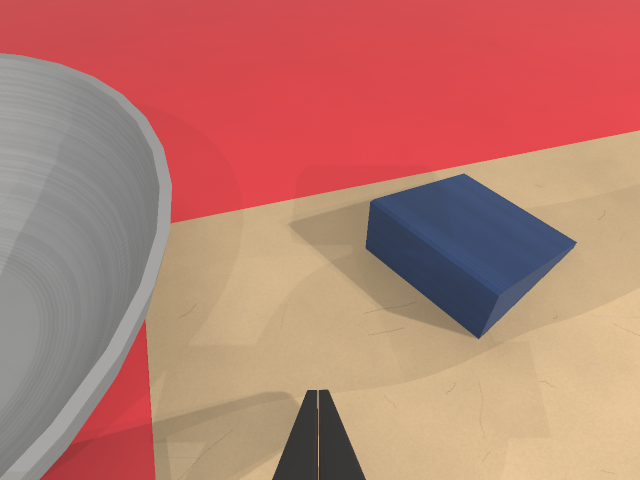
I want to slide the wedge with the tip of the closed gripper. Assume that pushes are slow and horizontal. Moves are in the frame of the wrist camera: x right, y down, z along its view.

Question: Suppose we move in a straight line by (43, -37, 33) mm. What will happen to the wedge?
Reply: It slides along with almost no turn.

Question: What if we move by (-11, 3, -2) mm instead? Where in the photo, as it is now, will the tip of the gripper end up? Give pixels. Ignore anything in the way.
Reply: (277, 421)
